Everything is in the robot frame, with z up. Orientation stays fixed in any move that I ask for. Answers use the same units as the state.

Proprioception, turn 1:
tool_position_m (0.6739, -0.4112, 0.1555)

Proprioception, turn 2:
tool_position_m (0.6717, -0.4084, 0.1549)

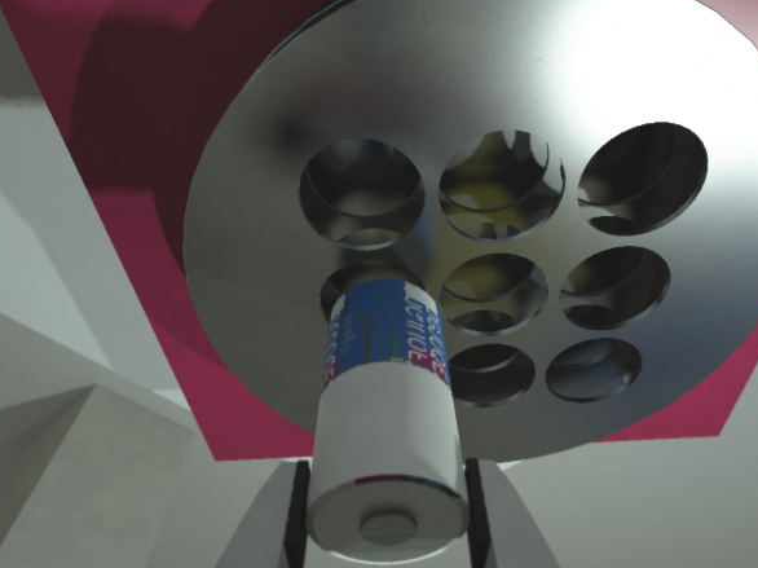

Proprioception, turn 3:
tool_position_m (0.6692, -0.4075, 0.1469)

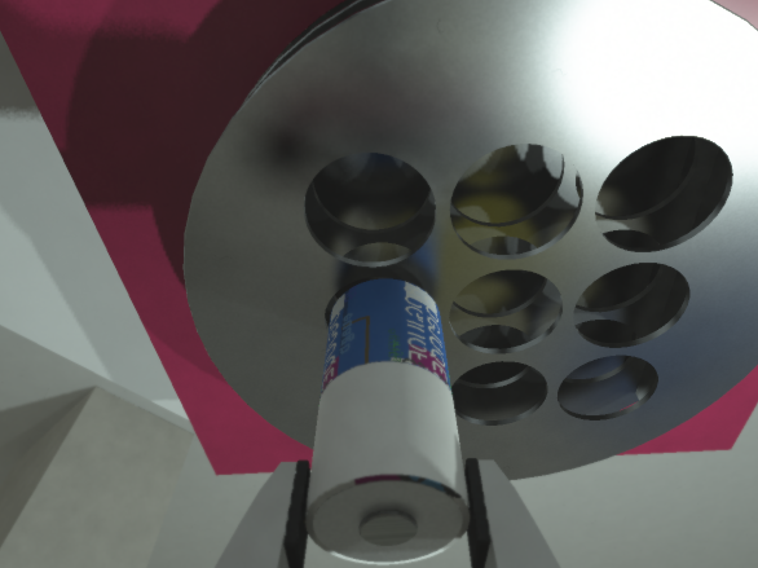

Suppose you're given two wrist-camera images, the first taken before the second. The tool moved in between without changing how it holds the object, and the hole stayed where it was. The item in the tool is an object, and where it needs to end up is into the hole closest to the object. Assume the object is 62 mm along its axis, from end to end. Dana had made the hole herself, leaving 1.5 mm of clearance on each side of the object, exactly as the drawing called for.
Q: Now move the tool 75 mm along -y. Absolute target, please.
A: (0.6692, -0.4825, 0.1469)
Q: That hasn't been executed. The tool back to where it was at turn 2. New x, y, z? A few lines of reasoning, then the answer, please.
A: Now at (0.6692, -0.4075, 0.1469)
Move by (0.0025, -0.0009, 0.0080)
x: 0.6692 + 0.0025 = 0.6717
y: -0.4075 - 0.0009 = -0.4084
z: 0.1469 + 0.0080 = 0.1549
Final answer: (0.6717, -0.4084, 0.1549)
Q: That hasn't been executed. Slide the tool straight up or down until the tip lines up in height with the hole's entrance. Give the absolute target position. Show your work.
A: Now at (0.6692, -0.4075, 0.1469)
Move by (0.0000, 0.0000, -0.0069)
x: 0.6692 + 0.0000 = 0.6692
y: -0.4075 + 0.0000 = -0.4075
z: 0.1469 - 0.0069 = 0.1400
Final answer: (0.6692, -0.4075, 0.1400)
